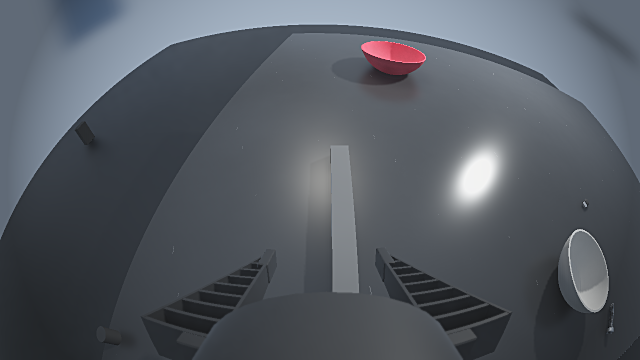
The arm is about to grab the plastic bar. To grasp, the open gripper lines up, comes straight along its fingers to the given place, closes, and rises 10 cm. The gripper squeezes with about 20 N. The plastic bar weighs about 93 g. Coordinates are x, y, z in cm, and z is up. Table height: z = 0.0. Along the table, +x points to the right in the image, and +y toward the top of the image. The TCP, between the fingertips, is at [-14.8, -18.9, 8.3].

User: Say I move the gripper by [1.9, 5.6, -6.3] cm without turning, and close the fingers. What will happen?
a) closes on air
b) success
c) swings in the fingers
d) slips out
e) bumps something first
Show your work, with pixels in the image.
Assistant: Open fingertips: [311, 228] and [375, 226]
Their height above the table: 1.9 cm
Way in: clear.
The fingers overlap it by 0.4 cm from their tips.
Width at the pads: 2.3 cm
Once gripped, the pads press on it head-on.
Weight: about 93 g
Center of mass: [342, 224]
The pads can hold that.
Answer: b

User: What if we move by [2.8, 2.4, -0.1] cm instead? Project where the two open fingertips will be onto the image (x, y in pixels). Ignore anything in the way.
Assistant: [318, 228] and [407, 224]

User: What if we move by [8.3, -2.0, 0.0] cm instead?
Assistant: [404, 282] and [483, 268]

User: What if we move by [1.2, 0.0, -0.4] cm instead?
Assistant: [295, 260] and [391, 257]

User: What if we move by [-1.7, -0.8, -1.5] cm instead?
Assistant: [256, 274] and [348, 275]

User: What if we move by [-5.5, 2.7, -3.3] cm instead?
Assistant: [226, 239] and [299, 242]

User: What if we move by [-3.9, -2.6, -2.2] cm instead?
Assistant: [229, 296] and [317, 301]

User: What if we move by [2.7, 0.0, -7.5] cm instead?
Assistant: [320, 284] and [388, 281]

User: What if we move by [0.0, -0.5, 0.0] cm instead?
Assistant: [275, 265] and [376, 264]
